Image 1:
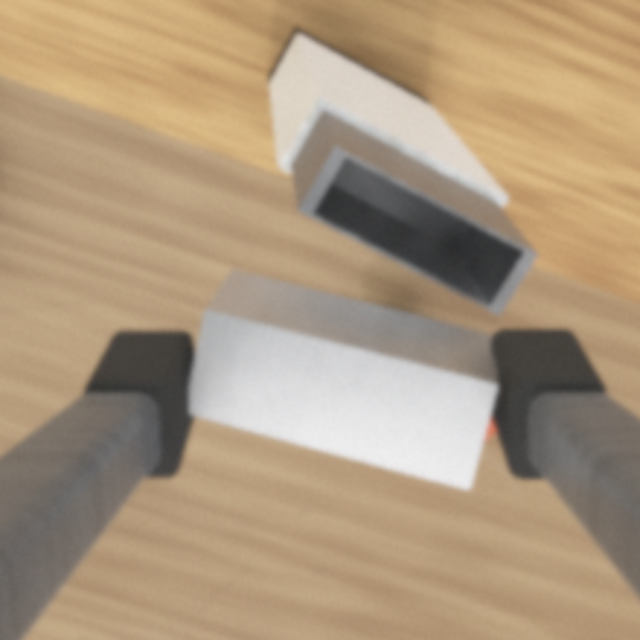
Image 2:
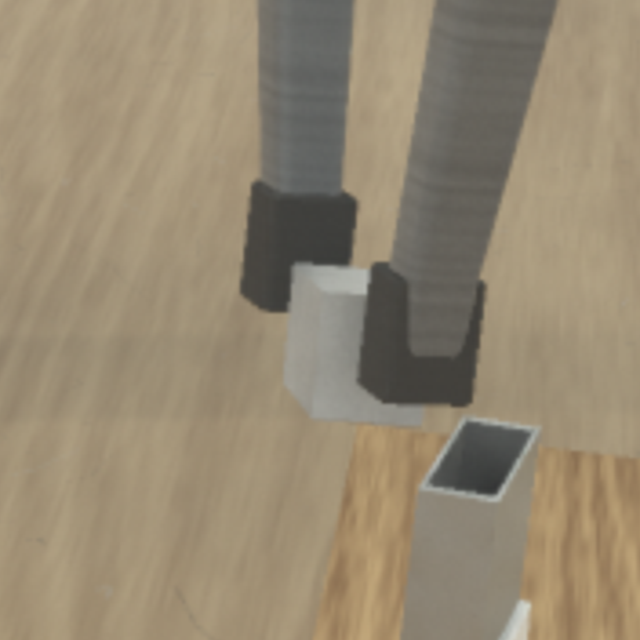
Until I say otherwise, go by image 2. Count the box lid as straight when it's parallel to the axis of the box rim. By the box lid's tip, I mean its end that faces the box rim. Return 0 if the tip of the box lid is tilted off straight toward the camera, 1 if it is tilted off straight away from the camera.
0
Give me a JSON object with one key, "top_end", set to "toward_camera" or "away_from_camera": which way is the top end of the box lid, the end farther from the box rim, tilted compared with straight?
{"top_end": "away_from_camera"}
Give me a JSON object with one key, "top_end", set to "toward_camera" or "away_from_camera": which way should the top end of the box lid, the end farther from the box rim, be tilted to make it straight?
{"top_end": "toward_camera"}
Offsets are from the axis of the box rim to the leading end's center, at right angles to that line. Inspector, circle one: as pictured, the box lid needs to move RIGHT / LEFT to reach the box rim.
Right
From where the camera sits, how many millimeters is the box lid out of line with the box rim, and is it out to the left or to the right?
18 mm, to the left
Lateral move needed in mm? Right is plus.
18 mm
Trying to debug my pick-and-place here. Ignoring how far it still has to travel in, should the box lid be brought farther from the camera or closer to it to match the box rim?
Closer
